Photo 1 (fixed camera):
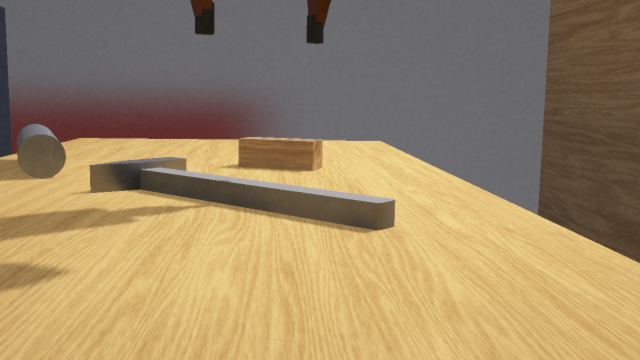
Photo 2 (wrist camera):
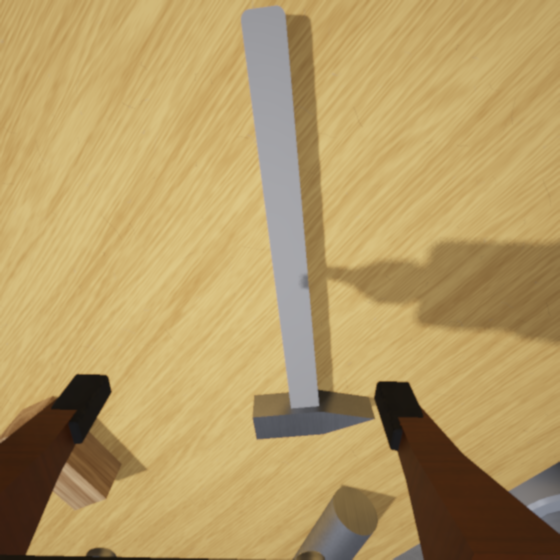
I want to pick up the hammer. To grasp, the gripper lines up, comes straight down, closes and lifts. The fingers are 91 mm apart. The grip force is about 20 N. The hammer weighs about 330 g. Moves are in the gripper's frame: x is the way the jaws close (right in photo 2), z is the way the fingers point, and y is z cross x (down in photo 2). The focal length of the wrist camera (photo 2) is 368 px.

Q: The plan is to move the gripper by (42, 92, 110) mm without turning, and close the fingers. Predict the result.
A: It's held firmly, and lifts cleanly.
